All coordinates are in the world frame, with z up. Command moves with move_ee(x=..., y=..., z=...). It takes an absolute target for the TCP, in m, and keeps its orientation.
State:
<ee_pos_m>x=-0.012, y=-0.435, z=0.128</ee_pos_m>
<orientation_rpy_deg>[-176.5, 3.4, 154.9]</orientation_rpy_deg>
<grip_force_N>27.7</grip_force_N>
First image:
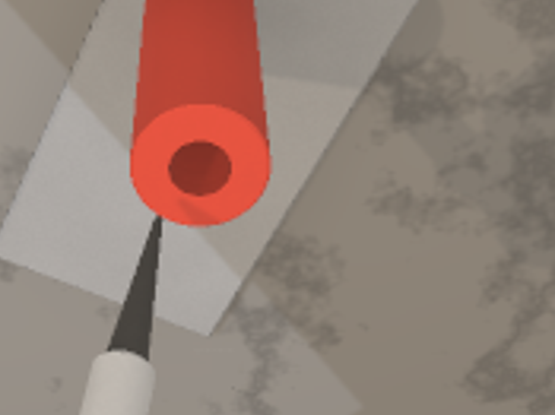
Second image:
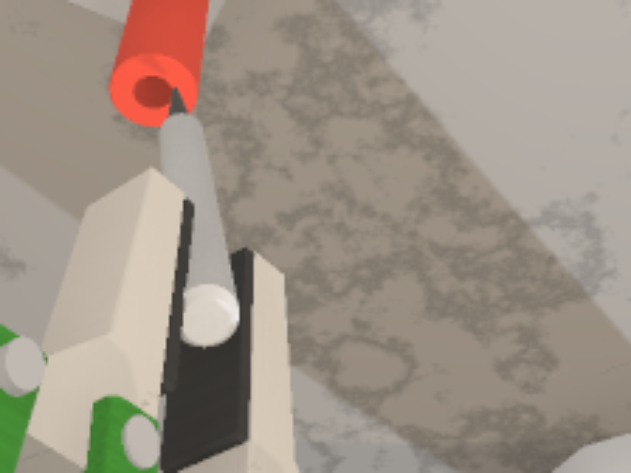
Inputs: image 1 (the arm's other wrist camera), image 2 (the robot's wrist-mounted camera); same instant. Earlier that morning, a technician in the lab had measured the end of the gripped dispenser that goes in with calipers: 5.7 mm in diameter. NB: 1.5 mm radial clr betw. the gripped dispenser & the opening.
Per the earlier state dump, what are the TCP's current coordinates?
x=-0.012, y=-0.435, z=0.128
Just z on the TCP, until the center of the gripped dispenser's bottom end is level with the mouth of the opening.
move_ee(x=-0.012, y=-0.435, z=0.123)
